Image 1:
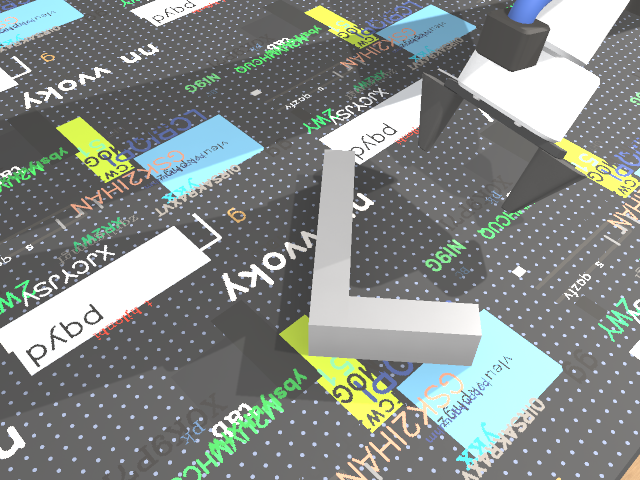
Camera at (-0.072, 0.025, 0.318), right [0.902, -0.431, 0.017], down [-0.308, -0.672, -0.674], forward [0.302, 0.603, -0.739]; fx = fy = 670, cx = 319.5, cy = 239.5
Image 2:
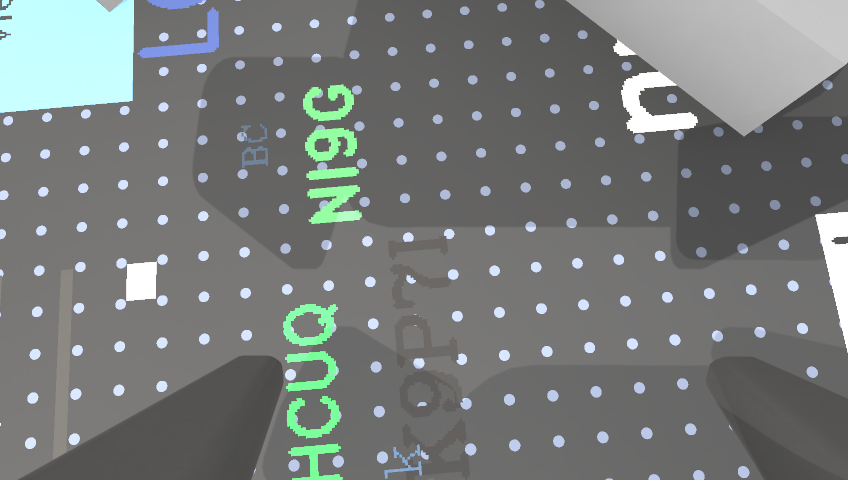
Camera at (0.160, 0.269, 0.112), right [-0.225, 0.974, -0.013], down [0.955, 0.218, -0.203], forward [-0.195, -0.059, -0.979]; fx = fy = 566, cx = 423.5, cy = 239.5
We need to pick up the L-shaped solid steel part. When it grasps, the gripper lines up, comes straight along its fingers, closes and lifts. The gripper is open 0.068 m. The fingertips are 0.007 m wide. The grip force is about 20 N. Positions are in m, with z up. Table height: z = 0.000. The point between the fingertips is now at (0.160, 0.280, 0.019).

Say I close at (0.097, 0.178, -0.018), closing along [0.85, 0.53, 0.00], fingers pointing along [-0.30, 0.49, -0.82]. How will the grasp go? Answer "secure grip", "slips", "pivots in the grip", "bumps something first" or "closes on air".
bumps something first
